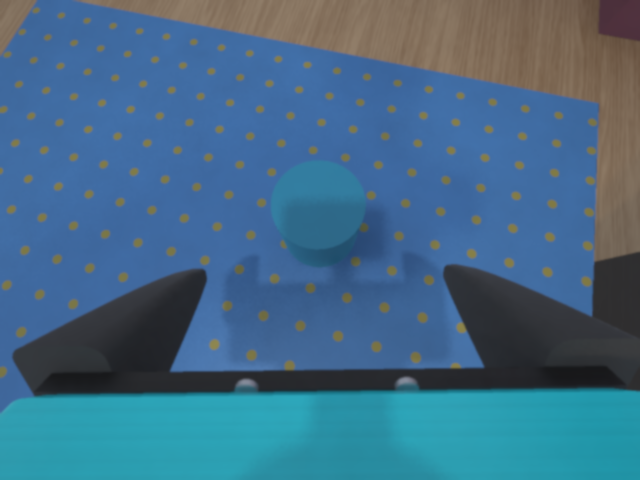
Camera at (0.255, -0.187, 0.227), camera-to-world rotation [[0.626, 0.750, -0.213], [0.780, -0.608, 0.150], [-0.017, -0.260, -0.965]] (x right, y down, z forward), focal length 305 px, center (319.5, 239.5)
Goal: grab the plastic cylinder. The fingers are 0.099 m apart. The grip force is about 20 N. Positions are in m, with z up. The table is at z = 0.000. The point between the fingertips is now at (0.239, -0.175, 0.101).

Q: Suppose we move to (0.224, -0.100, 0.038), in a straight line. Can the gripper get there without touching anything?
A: No.

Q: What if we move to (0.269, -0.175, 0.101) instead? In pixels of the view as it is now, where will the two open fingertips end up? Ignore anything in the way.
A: (247, 333) and (497, 329)

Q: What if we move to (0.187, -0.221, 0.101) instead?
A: (51, 248) and (278, 244)

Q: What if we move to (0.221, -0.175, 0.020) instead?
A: (236, 272) and (381, 270)

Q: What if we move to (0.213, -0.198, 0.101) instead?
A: (127, 263) and (359, 259)
